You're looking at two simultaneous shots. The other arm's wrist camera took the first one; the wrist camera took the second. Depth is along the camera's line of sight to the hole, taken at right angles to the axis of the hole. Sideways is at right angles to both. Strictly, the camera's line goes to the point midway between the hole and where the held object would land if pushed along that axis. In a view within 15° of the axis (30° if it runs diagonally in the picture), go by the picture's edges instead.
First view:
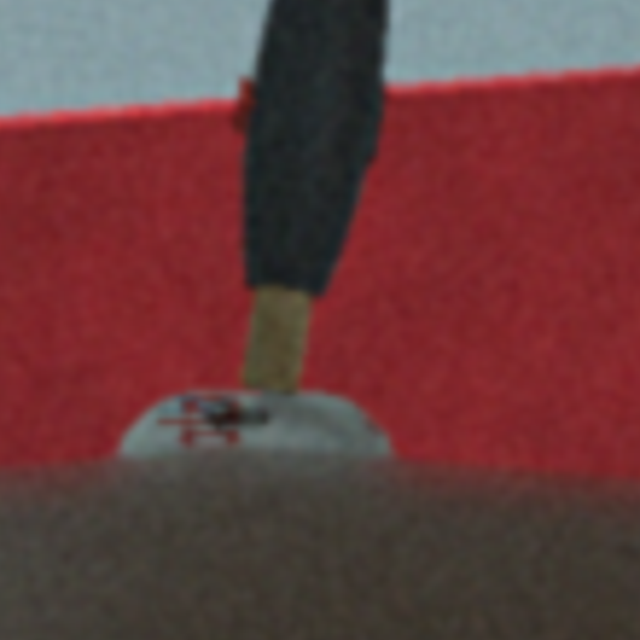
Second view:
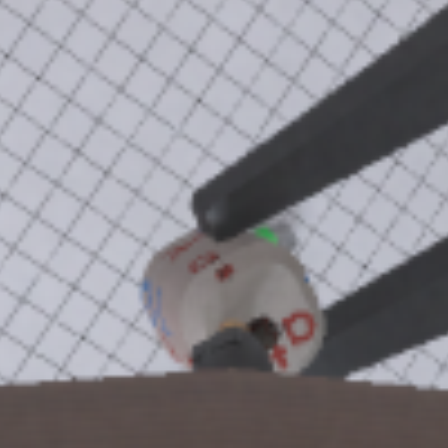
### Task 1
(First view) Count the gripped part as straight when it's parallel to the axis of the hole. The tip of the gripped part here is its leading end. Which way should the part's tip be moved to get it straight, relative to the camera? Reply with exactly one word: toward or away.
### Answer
away
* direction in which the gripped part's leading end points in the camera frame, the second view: [0.00, -0.15, 0.99]
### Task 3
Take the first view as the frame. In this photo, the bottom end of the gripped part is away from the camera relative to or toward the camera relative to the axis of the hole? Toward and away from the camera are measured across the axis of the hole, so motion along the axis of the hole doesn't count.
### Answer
away
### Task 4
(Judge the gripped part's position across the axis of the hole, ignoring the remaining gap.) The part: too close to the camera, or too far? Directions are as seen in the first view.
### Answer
Too far
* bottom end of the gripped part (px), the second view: [233, 335]
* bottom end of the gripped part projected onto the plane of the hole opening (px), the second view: [230, 334]
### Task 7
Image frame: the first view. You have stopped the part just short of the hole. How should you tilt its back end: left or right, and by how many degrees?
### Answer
Left, 9°
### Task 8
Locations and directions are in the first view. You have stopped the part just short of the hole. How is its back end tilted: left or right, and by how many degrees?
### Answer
Right, 9°
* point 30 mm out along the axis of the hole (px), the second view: [383, 406]
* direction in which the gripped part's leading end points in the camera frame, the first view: [-0.16, 0.98, -0.13]
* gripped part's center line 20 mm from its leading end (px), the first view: [316, 86]
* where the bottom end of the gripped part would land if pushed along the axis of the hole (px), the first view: [268, 402]
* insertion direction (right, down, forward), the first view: [0.00, 0.98, 0.21]
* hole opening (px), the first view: [236, 418]
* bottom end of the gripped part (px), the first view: [268, 390]
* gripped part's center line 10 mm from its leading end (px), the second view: [233, 359]
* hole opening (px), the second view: [262, 334]
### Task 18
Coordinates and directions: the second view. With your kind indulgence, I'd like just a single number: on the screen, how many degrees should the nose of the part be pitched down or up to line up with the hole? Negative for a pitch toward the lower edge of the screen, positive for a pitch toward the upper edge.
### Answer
-12°
